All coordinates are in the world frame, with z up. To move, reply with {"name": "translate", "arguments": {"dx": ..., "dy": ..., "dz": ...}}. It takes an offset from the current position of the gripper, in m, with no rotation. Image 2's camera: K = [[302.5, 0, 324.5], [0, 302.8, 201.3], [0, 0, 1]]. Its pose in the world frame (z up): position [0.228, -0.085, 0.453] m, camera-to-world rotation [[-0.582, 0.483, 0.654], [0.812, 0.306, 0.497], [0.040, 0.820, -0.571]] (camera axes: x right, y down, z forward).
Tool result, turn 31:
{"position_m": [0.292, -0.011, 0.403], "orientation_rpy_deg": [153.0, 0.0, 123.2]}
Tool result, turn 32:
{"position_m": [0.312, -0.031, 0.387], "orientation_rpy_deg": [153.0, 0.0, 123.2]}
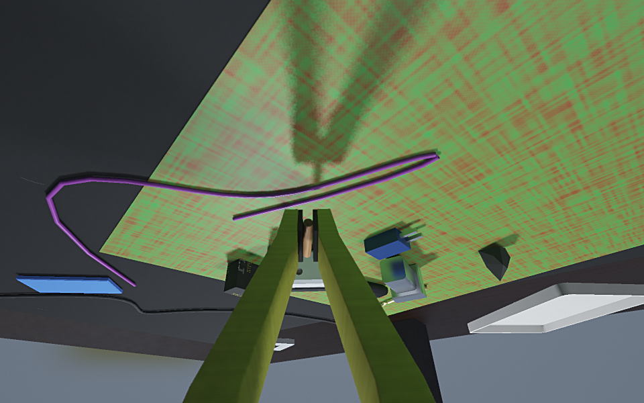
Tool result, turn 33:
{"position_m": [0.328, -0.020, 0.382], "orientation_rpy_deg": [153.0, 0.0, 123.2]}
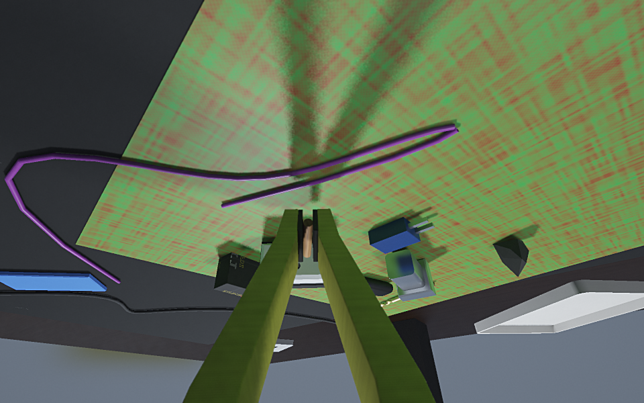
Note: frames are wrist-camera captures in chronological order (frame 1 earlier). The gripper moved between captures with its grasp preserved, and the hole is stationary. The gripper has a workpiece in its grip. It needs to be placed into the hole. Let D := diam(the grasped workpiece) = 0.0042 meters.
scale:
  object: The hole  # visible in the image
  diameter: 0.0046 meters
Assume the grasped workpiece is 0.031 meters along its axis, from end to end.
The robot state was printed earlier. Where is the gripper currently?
[0.328, -0.020, 0.382]
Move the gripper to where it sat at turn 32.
{"name": "translate", "arguments": {"dx": -0.016, "dy": -0.011, "dz": 0.005}}
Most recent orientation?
[153.0, 0.0, 123.2]
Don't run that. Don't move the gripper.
{"name": "translate", "arguments": {"dx": 0.000, "dy": 0.000, "dz": 0.000}}
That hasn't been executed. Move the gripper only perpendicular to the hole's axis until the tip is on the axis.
{"name": "translate", "arguments": {"dx": 0.003, "dy": -0.005, "dz": -0.001}}
